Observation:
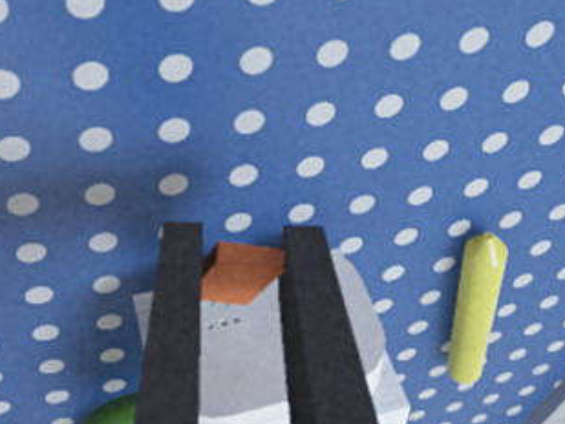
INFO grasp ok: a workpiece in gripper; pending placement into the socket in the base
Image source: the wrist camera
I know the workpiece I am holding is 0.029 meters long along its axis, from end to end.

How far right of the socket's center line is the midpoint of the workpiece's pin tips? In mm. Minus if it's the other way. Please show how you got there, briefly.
Leading end at [206, 304], socket at [217, 324]
Gap along the axis ≈ 4.7 mm
Pushed straight in, it lands at [208, 318]
Its miss has a component of 8.0 px left
Scale that way ≈ 5.18 px/mm
Offset = 8.0 / 5.18 = 1.5 mm
Answer: -1.5
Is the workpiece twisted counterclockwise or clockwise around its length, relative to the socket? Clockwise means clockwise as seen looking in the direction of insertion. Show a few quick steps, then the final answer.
Across its leading end, its midline runs from [185, 302] to [228, 307]
Matched to the socket, that would run from [185, 307] to [227, 301]
So it's rolled about 15° clockwise
Answer: Clockwise
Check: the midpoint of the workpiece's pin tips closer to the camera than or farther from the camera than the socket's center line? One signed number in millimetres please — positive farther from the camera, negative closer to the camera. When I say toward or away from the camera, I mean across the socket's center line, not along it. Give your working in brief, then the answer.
Leading end at [206, 304], socket at [217, 324]
Gap along the axis ≈ 4.7 mm
Pushed straight in, it lands at [208, 318]
Its miss has a component of 7.0 px farther from the camera
Scale that way ≈ 4.36 px/mm
Offset = 7.0 / 4.36 = 1.6 mm
Answer: 1.6
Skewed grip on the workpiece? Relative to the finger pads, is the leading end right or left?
Left
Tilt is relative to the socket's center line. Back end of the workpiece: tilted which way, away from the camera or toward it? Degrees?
Toward the camera, 20°
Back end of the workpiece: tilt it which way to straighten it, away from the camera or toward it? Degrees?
Away from the camera, 20°
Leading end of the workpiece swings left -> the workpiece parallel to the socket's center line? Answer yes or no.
No
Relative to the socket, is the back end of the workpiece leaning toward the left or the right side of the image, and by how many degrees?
Toward the right side, 16 degrees
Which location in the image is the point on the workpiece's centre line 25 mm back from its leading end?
[244, 263]
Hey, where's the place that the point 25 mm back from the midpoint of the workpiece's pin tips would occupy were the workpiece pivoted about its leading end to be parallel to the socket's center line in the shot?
[197, 219]
